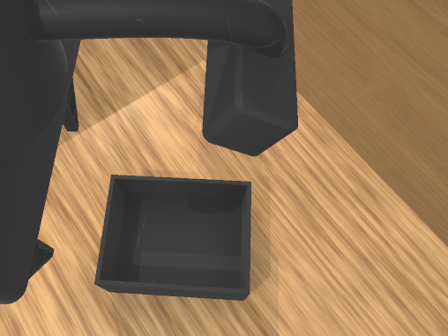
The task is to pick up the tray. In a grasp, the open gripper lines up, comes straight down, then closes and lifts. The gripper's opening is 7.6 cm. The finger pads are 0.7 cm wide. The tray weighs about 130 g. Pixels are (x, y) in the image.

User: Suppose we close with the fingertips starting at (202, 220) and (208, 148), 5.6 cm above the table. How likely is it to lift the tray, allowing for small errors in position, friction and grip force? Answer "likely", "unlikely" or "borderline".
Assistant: borderline
